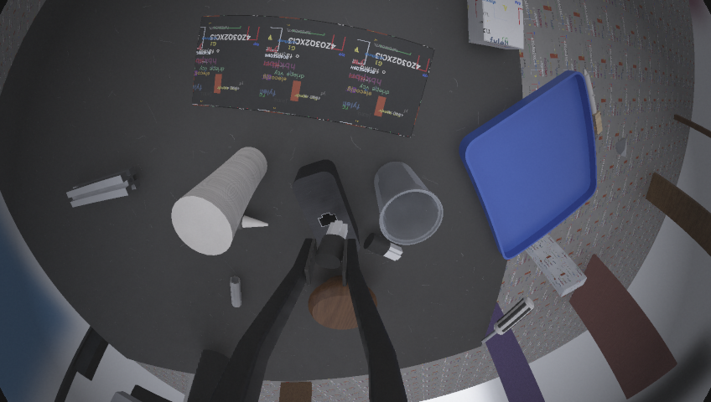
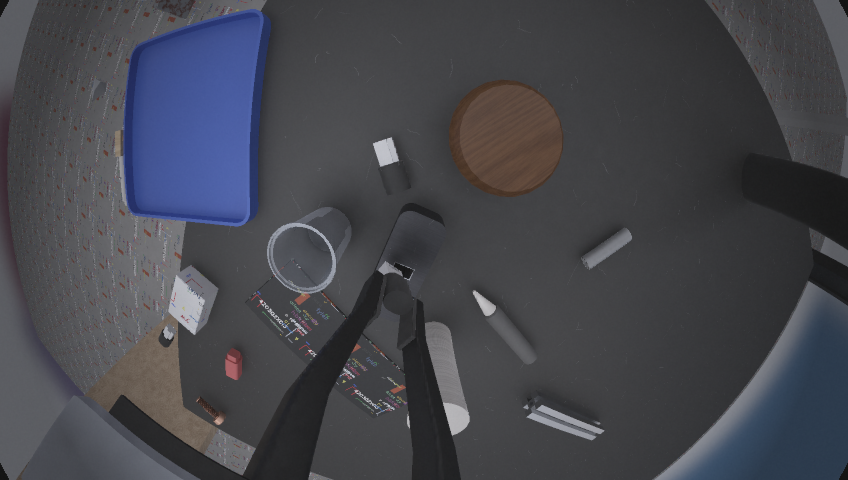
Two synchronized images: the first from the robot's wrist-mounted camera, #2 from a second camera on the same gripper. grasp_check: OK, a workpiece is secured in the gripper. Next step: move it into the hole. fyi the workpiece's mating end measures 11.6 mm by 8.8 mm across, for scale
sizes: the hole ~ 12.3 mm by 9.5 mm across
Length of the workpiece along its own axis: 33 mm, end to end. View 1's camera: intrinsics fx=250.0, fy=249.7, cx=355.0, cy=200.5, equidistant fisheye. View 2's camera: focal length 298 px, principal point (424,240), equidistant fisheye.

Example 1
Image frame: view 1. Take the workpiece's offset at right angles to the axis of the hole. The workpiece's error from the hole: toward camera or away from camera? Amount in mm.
Toward camera, 1 mm.

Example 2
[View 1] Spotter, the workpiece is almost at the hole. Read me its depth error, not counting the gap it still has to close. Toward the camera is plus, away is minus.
+1 mm

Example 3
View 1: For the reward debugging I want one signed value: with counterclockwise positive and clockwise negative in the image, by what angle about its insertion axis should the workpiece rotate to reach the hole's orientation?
16.7°

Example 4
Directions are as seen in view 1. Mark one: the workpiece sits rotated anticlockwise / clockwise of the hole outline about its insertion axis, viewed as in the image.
clockwise

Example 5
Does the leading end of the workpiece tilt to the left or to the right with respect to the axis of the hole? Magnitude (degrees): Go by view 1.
right, 12.8 degrees

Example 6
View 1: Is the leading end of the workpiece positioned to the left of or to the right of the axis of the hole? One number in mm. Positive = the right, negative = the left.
8

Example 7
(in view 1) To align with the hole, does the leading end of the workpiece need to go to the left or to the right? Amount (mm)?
left, 8 mm

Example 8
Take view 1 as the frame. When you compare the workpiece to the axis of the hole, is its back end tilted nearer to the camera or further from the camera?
further

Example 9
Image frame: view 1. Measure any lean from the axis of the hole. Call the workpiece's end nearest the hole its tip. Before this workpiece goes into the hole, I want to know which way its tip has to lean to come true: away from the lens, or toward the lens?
Away from the lens
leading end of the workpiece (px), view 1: (339,226)
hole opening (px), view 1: (328,220)
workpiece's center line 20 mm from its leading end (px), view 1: (332,246)
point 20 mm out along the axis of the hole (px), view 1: (327,237)
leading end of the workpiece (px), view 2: (389,270)
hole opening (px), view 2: (402,271)
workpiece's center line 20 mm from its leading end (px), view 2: (395,288)
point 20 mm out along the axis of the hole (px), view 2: (400,286)
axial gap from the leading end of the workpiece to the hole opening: 9 mm
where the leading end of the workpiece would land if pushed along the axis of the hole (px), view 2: (391,264)
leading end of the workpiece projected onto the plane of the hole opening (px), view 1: (339,219)

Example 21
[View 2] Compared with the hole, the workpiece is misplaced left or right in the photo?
Left

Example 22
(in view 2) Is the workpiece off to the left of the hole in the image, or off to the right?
It's off to the left.
